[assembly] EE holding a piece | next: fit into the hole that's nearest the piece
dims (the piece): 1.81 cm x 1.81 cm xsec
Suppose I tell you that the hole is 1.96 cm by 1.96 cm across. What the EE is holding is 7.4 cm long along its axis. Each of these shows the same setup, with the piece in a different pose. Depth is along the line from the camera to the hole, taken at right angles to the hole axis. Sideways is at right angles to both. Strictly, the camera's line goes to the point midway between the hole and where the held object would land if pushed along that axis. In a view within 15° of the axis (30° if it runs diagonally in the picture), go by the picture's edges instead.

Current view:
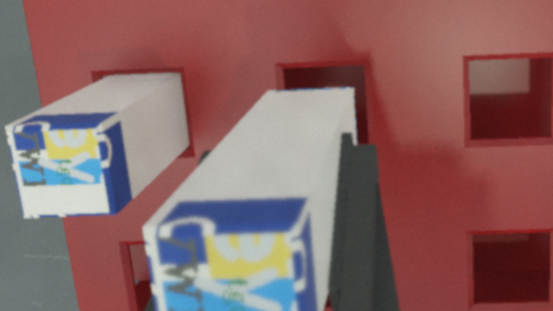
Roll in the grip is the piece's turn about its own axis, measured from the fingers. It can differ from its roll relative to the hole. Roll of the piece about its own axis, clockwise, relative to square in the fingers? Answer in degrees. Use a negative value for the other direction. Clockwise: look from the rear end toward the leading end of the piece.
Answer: 0

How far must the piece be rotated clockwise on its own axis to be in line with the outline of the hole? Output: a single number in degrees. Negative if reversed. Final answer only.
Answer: 0

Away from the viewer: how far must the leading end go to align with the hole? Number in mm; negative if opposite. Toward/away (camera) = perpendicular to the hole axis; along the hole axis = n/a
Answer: 0

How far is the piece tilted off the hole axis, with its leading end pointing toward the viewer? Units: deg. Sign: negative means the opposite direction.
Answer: 0

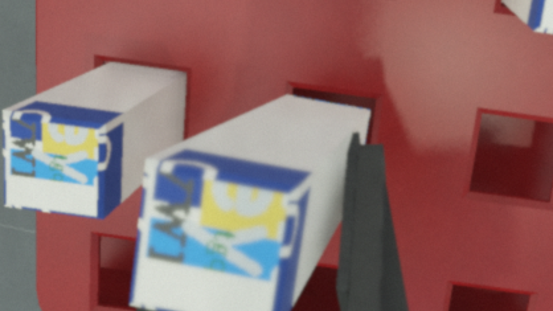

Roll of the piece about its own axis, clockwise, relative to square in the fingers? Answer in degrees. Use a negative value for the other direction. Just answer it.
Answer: 12

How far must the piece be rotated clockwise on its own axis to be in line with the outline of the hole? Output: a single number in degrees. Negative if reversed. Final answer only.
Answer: -2

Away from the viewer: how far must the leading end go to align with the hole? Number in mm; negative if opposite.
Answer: 2

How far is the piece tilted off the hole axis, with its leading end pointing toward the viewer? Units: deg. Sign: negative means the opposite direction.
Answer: -5

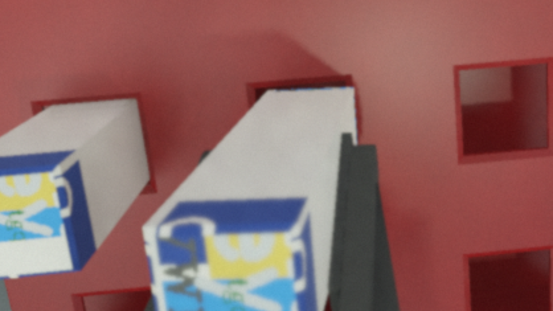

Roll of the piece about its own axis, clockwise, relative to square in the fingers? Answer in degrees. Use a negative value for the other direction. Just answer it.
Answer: 0

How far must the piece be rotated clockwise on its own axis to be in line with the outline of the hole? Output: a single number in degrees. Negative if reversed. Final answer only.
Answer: -1

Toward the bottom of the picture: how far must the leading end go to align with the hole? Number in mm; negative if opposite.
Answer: 0

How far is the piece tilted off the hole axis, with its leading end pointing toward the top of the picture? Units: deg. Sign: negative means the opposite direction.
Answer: 1

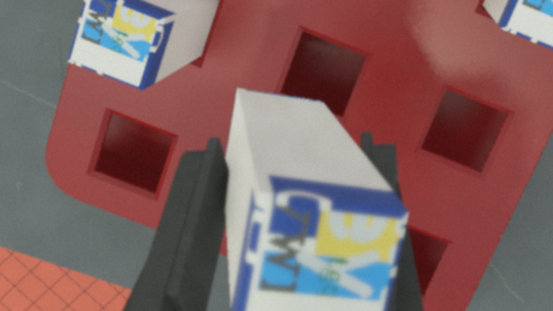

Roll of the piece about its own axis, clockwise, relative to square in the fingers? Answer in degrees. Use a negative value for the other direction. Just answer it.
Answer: 15

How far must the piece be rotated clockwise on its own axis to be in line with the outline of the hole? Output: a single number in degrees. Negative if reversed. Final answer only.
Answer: 10

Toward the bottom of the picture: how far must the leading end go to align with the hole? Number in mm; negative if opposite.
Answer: -2

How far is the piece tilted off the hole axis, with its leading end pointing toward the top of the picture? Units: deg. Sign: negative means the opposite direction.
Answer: -3

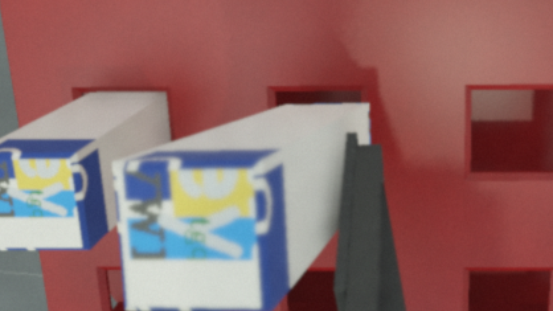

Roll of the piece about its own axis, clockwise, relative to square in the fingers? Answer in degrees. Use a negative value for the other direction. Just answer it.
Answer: 0

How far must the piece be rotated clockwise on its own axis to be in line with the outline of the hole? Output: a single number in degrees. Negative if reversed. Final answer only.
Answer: 2

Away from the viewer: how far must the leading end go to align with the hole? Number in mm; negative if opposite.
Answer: 2

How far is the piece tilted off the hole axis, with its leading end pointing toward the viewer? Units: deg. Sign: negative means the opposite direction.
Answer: -5

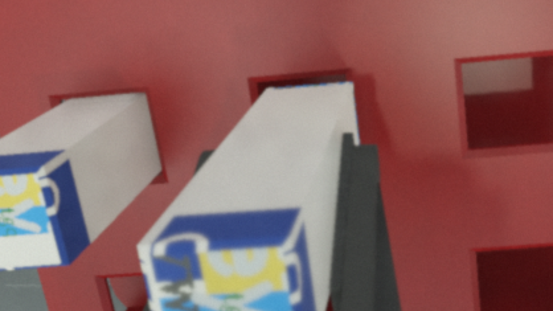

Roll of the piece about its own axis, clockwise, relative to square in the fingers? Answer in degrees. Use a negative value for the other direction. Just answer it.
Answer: -2

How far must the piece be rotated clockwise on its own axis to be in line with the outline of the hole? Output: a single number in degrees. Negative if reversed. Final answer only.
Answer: -1

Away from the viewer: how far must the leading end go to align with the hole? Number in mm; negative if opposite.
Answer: 1

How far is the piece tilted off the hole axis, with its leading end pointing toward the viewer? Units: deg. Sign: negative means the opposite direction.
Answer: 0

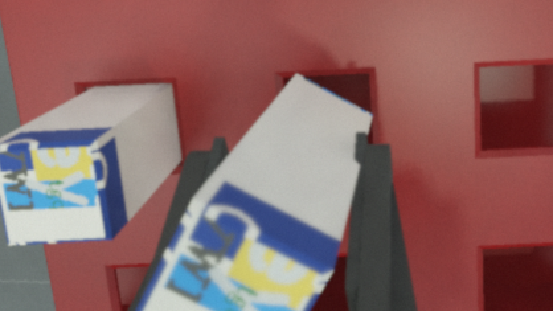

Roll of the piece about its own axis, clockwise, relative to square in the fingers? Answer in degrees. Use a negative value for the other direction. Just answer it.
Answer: 32

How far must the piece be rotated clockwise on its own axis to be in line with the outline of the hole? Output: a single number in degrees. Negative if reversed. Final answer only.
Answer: -32

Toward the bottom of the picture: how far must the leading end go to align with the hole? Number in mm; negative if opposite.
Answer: 0

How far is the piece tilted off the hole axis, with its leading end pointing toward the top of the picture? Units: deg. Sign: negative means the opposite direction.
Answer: 0

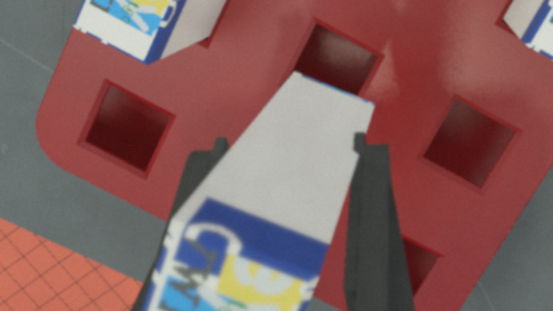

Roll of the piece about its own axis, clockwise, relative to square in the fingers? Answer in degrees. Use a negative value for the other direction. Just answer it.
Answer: 25

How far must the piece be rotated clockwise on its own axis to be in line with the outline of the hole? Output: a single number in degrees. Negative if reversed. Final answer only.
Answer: 6

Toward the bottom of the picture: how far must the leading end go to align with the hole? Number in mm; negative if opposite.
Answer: -2

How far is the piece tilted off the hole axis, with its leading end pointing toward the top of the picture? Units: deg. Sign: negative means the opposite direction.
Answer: 3
